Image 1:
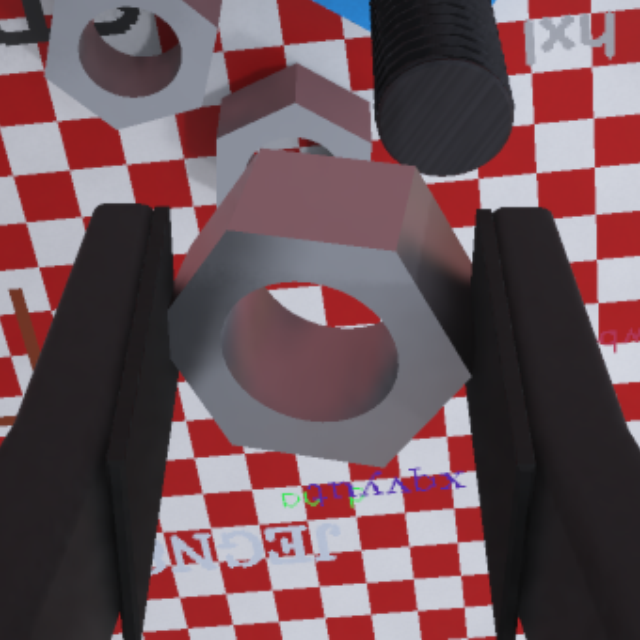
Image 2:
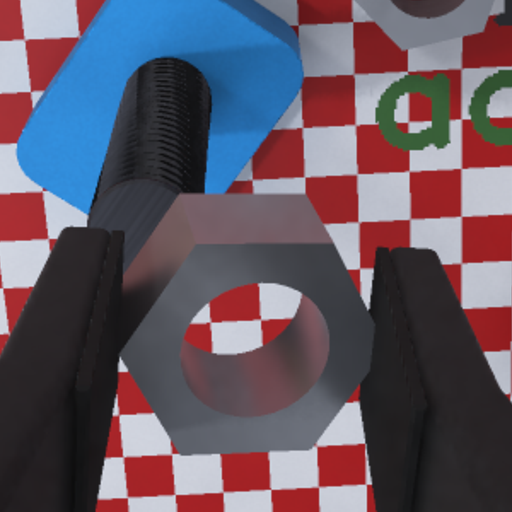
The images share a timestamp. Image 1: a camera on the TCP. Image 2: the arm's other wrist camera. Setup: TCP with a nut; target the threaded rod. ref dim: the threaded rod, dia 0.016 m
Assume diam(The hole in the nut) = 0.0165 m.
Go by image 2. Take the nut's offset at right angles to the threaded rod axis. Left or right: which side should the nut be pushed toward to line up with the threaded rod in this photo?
left

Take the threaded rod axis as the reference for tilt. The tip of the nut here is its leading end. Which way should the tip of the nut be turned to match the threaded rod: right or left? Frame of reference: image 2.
Right

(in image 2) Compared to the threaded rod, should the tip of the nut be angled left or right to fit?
Right.

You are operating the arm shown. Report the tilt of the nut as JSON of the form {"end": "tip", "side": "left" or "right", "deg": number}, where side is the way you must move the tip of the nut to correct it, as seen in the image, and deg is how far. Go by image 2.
{"end": "tip", "side": "right", "deg": 10}

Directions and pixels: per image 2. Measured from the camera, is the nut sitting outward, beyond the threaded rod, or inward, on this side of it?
Inward

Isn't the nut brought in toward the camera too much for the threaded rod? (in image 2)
Yes

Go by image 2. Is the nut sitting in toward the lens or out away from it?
in
